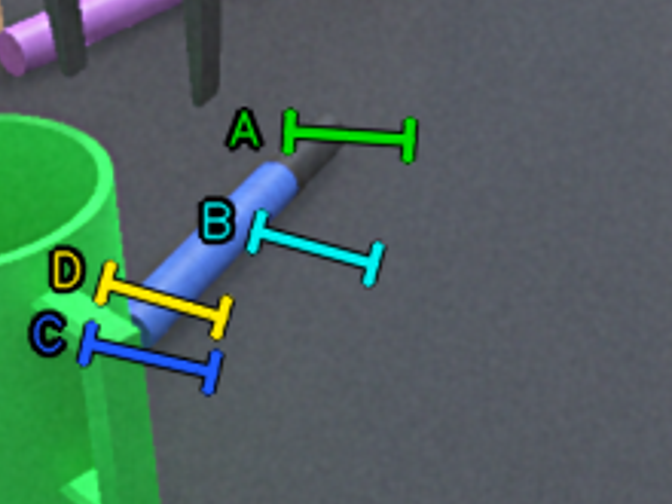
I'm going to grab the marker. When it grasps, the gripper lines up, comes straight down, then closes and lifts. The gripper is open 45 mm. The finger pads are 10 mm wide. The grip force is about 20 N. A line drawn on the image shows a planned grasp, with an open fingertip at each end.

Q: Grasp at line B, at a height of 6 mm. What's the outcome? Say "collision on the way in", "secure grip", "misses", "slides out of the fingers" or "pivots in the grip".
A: collision on the way in
